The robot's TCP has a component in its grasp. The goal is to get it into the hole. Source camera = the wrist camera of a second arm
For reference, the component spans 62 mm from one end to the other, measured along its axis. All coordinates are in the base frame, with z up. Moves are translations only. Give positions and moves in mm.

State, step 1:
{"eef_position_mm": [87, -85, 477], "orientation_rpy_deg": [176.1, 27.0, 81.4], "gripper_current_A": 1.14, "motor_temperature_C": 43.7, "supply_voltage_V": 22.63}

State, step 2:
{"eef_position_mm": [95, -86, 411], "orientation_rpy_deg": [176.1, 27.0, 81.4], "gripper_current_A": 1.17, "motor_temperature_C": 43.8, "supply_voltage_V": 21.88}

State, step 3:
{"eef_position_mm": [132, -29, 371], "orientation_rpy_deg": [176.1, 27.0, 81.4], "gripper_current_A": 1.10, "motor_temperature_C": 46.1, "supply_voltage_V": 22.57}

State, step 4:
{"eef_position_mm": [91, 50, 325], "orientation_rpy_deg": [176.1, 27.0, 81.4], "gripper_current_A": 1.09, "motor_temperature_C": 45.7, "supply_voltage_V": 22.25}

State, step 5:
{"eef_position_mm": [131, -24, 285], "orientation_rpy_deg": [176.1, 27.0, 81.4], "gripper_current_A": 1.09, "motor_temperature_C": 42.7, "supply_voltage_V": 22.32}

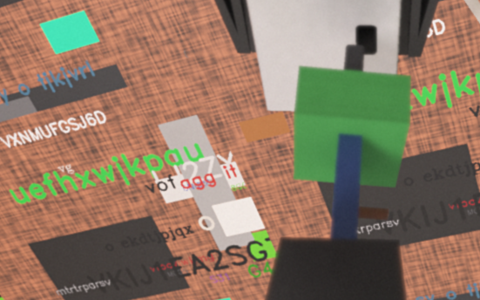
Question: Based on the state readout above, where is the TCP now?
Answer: [131, -24, 285]
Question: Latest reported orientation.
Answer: [176.1, 27.0, 81.4]
